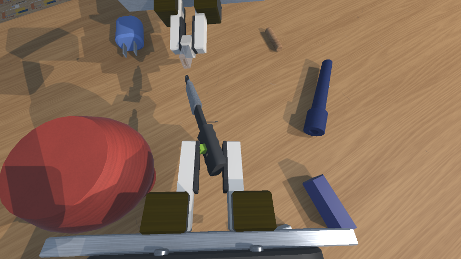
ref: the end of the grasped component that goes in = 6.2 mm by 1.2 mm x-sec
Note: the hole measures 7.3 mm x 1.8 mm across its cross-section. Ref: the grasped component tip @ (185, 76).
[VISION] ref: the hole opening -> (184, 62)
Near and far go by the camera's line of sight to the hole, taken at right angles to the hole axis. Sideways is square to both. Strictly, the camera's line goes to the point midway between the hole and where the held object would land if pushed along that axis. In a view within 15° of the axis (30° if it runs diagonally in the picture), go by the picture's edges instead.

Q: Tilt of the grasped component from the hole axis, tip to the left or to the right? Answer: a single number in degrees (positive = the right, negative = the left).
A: -19
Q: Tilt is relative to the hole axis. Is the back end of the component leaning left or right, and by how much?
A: Right, 19°
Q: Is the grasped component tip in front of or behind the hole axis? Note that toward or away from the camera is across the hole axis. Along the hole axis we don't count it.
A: behind
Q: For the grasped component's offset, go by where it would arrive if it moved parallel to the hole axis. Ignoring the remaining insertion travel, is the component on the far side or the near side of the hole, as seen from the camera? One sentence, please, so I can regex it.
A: It is on the far side.
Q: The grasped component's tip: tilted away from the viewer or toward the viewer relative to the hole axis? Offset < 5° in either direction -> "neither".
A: away
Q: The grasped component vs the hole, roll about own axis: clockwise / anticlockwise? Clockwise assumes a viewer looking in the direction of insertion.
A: clockwise
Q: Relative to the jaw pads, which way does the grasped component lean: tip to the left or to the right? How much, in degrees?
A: left, 18°
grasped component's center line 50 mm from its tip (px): (202, 126)
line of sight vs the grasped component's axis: 37°
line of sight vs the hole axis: 45°
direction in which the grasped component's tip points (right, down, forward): [-0.33, -0.77, 0.54]
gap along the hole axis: 8.6 mm
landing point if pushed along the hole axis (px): (187, 68)
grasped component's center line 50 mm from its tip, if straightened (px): (171, 135)
